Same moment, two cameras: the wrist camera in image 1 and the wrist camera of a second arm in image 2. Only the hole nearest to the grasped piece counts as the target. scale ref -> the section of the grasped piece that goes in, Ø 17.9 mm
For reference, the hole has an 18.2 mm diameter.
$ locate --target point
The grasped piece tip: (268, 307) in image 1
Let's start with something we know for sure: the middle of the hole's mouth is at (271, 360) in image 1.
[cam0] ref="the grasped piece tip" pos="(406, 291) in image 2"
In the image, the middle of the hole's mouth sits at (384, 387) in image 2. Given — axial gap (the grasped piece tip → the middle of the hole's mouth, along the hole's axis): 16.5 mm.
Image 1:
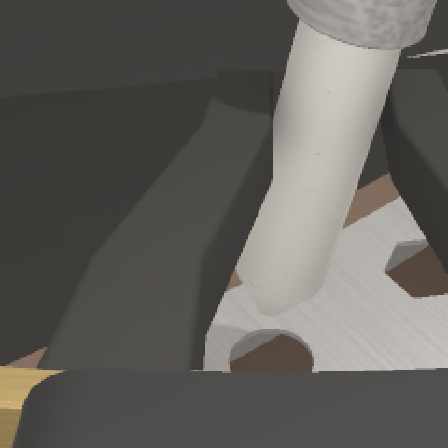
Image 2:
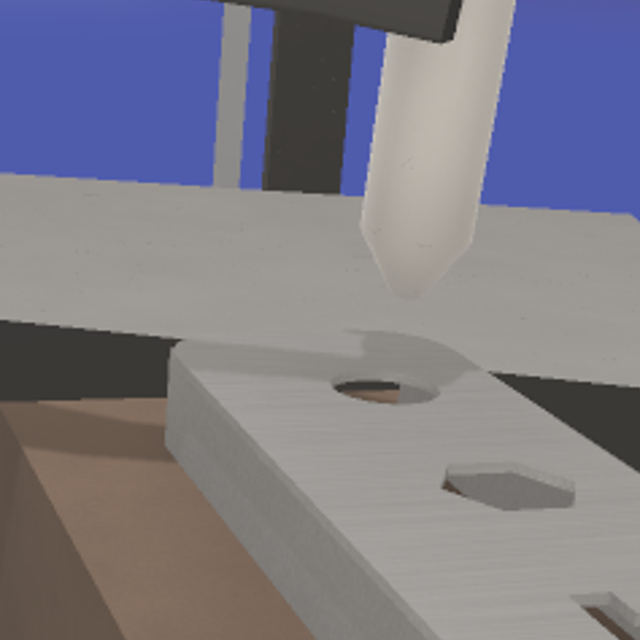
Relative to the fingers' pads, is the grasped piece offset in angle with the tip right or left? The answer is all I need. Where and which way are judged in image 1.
Left
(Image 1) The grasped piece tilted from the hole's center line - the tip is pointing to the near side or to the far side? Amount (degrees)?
Near side, 5 deg
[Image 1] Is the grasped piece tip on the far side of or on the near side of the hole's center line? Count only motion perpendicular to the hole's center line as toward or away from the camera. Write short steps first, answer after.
Image 1: tip at (268, 307), hole at (271, 360)
Image 2: tip at (406, 291), hole at (384, 387)
Let g be the gap along the axis, d the offset away from image 1's camera, and s the offset to the right in image 1
s ≈ -0.6 mm
In image 1 it looks 11.1 mm out along the axis: 0.58 g + 0.81 d = 11.1
In image 2 it looks 15.8 mm out along the axis: 0.96 g - 0.06 d - 0.28 s = 15.8
Solving: g = 16.4 mm, d = 2.0 mm
Final answer: Far side
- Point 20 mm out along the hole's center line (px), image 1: (271, 303)
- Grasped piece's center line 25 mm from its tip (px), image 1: (296, 217)
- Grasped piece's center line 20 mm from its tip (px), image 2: (424, 178)
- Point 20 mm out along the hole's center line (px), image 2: (396, 269)
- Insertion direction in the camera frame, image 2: [-0.06, 0.95, 0.32]
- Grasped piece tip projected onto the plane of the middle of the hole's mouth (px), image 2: (396, 388)
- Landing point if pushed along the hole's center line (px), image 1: (268, 354)
